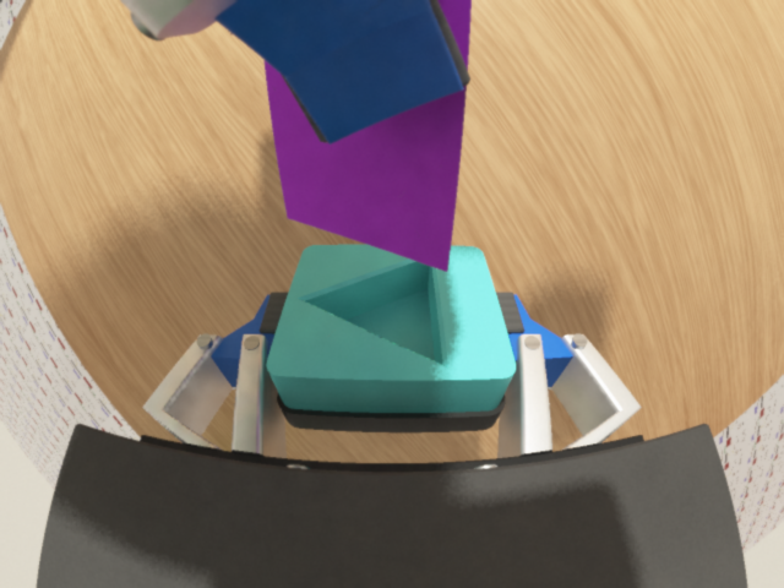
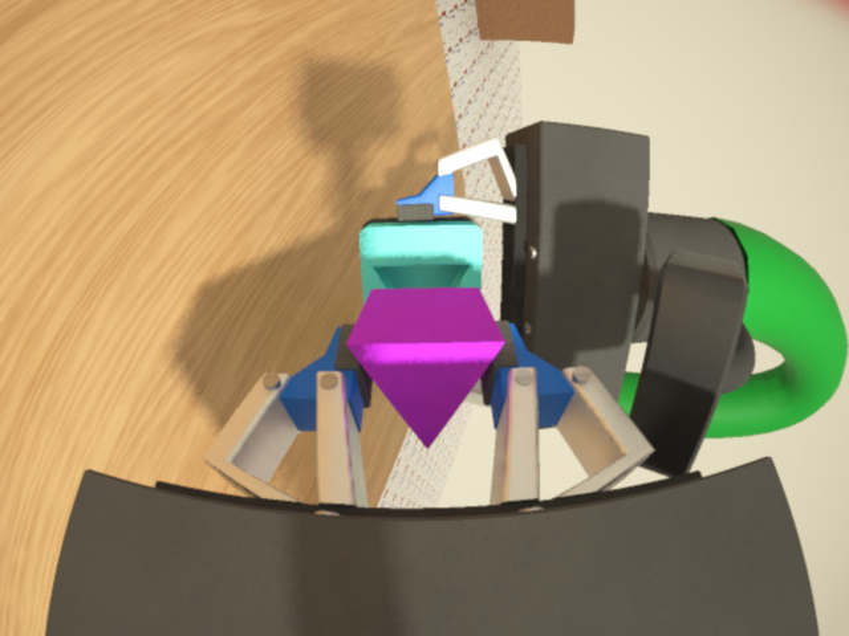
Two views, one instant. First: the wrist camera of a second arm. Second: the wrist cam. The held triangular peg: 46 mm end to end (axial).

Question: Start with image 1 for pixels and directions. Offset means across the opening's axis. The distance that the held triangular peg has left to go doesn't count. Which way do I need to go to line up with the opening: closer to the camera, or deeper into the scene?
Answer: Deeper into the scene.
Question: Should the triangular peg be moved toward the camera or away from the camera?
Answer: away from the camera
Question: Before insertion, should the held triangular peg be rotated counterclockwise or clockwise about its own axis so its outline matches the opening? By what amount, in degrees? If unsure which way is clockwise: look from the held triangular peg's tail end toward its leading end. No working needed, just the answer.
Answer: 0°
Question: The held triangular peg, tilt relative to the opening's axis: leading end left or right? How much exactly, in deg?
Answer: 0°
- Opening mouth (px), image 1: [391, 299]
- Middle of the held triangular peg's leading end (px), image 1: [386, 216]
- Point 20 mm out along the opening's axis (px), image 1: [392, 234]
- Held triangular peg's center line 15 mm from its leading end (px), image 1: [385, 150]
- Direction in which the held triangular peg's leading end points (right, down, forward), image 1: [0.00, 0.74, 0.67]
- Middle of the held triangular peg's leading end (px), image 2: [425, 317]
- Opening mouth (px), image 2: [421, 293]
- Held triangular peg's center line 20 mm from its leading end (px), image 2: [425, 340]
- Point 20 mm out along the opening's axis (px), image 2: [421, 309]
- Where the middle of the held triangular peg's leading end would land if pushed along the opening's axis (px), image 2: [425, 295]
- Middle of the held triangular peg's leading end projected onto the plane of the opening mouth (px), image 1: [387, 302]
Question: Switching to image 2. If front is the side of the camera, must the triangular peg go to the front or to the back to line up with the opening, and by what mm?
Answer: To the front, 1.2 mm.
